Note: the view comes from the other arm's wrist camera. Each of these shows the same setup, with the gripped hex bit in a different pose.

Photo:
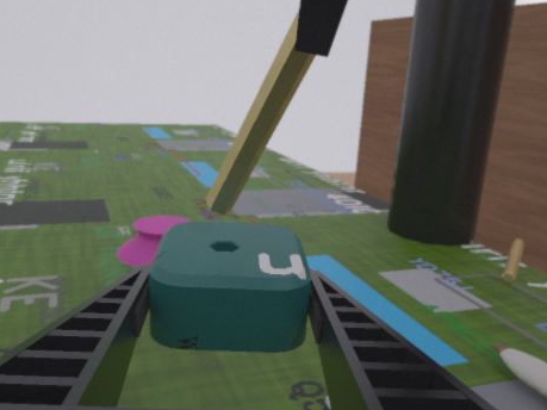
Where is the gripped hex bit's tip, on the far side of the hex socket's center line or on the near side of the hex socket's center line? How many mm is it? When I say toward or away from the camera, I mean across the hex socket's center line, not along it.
2 mm to the far side
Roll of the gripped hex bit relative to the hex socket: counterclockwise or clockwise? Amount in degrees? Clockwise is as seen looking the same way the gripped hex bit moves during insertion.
2° clockwise
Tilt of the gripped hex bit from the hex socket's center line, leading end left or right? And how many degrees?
19° left
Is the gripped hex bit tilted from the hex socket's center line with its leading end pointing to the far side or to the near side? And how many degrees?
26° to the far side

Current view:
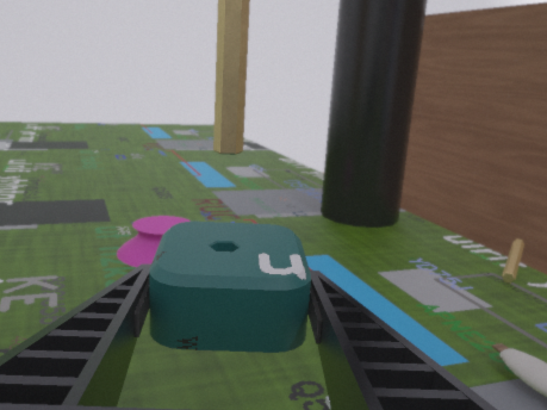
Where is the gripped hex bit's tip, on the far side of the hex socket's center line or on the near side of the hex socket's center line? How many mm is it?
0 mm
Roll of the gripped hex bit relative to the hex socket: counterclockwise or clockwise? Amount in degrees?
0°
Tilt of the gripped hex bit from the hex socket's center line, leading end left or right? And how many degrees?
0°
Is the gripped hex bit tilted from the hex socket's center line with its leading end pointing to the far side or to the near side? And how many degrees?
0°

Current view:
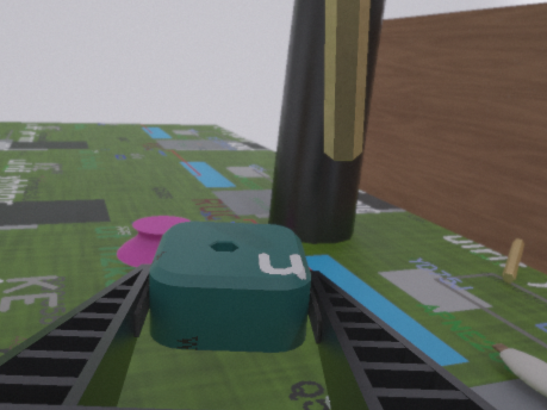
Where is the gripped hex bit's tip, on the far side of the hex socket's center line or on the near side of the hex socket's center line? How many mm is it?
22 mm to the near side
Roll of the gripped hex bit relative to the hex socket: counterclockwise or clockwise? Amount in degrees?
8° clockwise
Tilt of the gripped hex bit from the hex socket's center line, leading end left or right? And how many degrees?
5° right
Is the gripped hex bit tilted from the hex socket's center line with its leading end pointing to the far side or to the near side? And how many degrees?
16° to the far side

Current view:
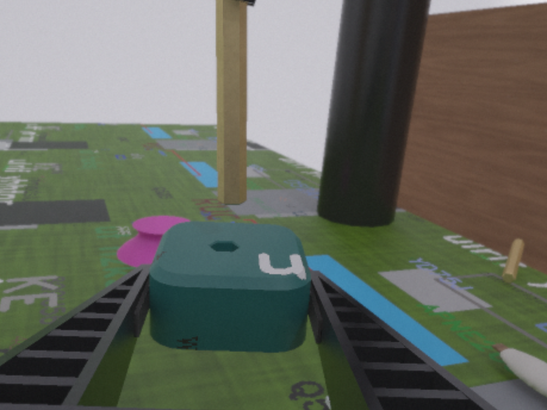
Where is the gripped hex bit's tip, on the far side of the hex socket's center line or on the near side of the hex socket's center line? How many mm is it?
0 mm
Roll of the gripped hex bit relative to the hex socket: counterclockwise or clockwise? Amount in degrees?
0°
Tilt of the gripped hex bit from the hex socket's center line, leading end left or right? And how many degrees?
2° right
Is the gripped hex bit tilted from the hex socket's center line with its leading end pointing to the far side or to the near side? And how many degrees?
0°

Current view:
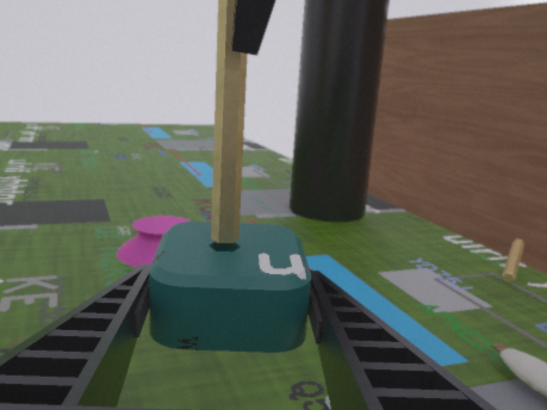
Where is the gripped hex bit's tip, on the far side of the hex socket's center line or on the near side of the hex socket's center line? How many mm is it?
1 mm to the far side
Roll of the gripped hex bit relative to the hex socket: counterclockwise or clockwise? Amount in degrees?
5° counterclockwise
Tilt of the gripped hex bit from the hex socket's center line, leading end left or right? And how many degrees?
0°
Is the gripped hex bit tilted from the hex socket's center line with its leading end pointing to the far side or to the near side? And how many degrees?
0°

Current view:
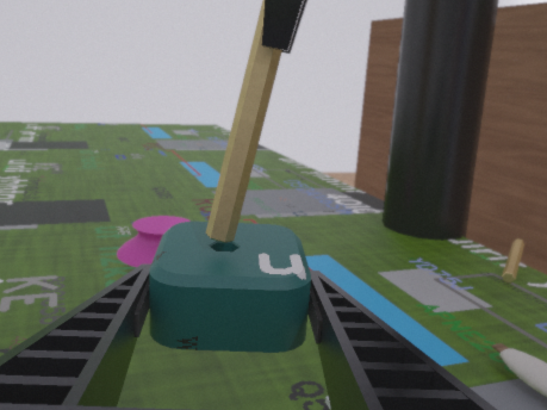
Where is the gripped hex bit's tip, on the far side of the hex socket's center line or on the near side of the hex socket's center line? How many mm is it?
3 mm to the near side
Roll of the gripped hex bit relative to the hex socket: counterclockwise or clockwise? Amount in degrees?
8° clockwise
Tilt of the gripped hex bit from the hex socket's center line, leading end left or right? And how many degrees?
12° left
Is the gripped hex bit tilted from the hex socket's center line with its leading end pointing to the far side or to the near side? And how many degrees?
5° to the near side

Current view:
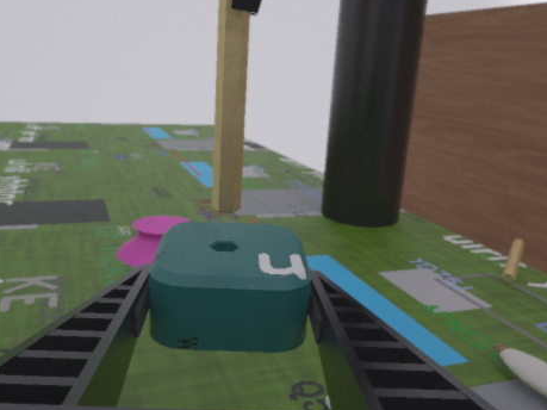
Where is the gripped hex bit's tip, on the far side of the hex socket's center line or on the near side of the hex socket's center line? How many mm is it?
0 mm
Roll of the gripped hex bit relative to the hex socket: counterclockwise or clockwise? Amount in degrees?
0°
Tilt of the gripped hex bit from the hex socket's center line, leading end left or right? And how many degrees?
0°
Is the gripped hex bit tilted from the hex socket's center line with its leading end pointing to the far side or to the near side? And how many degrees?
0°

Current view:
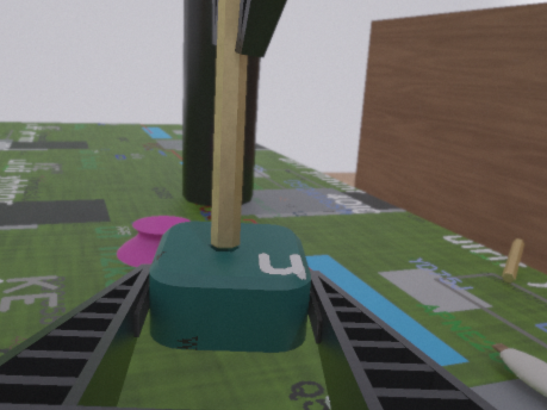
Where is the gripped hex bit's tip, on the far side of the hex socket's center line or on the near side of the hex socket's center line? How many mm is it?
3 mm to the near side
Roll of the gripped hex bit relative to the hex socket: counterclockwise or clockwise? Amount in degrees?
1° clockwise
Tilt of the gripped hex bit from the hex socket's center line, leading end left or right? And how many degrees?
0°
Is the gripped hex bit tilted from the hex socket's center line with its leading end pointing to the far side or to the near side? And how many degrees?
8° to the near side
